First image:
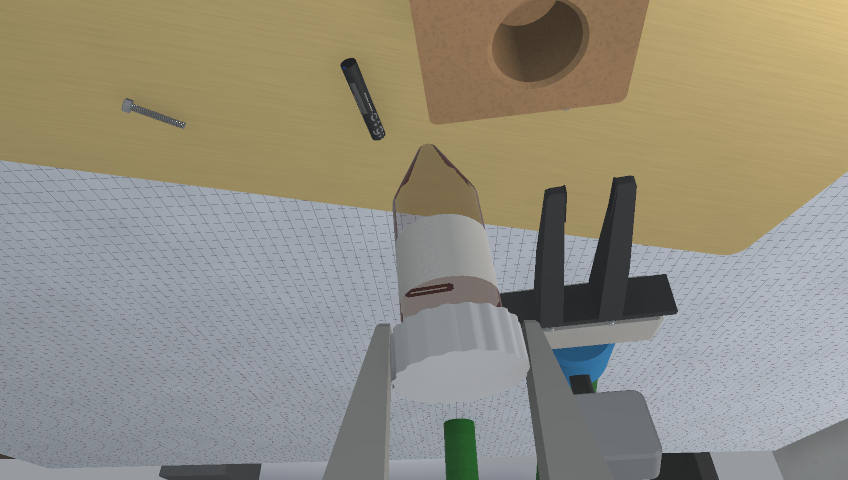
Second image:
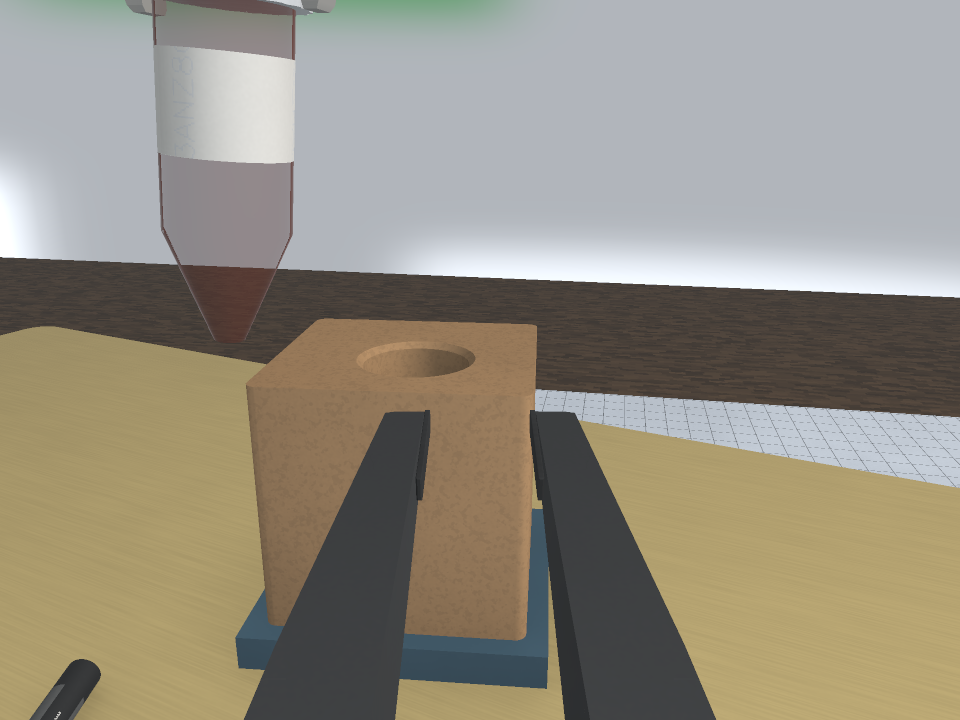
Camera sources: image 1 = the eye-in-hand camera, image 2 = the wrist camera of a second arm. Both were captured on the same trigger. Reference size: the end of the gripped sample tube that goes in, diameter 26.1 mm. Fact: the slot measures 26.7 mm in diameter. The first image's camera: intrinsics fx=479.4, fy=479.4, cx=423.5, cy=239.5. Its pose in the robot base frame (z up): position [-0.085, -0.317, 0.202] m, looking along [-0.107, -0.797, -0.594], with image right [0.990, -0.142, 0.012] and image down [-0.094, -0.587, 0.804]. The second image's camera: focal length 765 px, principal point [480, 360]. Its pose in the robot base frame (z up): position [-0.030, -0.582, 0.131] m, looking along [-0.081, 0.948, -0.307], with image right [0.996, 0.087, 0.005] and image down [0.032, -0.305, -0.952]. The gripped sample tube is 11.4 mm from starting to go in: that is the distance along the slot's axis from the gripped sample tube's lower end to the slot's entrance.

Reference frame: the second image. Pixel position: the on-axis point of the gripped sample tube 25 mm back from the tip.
[228, 223]
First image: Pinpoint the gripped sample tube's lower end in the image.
[427, 151]
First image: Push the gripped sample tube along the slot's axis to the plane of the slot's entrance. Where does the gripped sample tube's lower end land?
[427, 128]
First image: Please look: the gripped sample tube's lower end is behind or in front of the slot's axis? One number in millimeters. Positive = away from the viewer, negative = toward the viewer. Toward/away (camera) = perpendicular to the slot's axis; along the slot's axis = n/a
23.7
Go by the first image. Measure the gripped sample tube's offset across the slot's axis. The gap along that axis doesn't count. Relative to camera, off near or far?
Far
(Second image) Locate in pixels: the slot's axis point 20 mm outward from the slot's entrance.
[414, 279]
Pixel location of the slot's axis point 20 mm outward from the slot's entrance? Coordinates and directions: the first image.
[548, 88]
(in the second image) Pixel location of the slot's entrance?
[416, 358]
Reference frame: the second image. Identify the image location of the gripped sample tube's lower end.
[229, 338]
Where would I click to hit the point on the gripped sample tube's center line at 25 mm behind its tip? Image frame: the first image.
[435, 207]
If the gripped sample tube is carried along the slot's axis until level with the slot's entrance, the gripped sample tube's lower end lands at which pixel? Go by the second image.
[234, 387]
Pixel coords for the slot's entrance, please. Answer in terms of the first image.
[537, 46]
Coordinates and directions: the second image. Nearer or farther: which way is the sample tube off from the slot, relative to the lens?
Nearer
